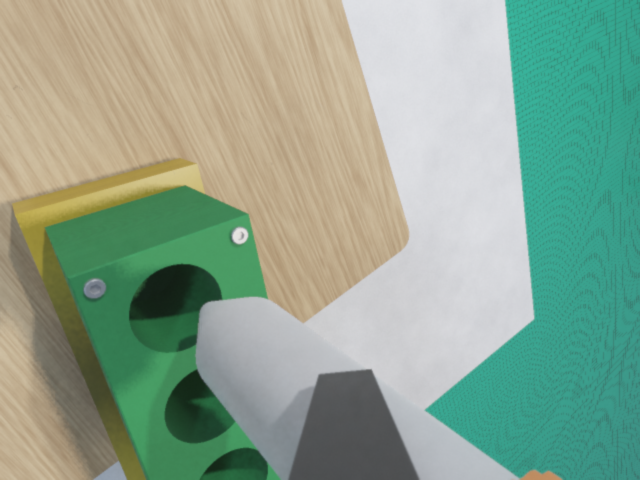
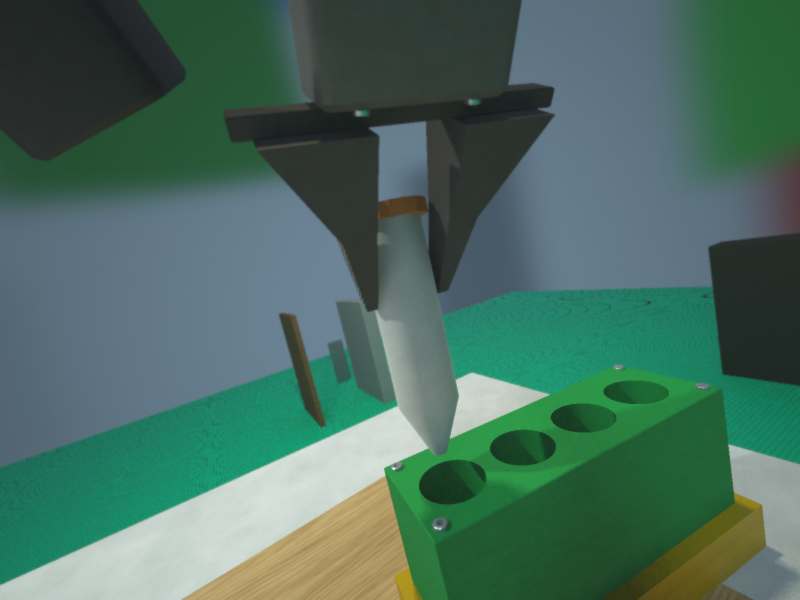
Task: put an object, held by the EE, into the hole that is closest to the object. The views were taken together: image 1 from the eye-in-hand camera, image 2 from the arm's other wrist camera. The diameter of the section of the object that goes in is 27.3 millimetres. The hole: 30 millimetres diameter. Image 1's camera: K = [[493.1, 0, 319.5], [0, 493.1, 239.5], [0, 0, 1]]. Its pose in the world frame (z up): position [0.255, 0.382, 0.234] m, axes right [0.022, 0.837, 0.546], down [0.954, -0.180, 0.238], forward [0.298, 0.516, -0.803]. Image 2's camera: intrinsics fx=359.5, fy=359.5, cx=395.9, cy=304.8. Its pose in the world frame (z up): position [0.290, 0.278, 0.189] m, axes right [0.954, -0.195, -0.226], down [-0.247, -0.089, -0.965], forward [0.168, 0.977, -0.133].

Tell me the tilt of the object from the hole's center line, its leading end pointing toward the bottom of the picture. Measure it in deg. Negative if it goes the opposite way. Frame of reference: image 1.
0
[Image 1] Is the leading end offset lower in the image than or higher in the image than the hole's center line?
higher
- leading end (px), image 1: (210, 312)
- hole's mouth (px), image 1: (178, 308)
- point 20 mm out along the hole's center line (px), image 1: (200, 333)
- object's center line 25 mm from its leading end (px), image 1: (245, 345)
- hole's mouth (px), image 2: (452, 480)
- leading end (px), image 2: (439, 451)
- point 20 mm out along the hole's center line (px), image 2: (442, 438)
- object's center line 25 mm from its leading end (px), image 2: (428, 399)
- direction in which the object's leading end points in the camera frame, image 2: [0.22, 0.97, 0.12]
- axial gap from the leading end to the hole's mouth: 10.7 mm
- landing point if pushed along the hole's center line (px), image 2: (444, 472)
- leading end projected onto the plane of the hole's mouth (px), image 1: (198, 300)
